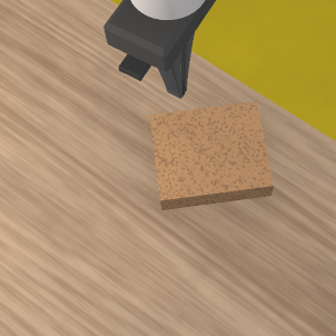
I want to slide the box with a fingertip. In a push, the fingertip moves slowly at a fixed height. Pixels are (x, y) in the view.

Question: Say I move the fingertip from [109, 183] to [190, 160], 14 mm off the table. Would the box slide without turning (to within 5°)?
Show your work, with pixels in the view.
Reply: In the view, it goes mostly right.
The center of mass is at [210, 155].
The push's line passes through the center of mass.
Pushing right, through the center of mass, slides it with almost no turn.
Answer: Yes
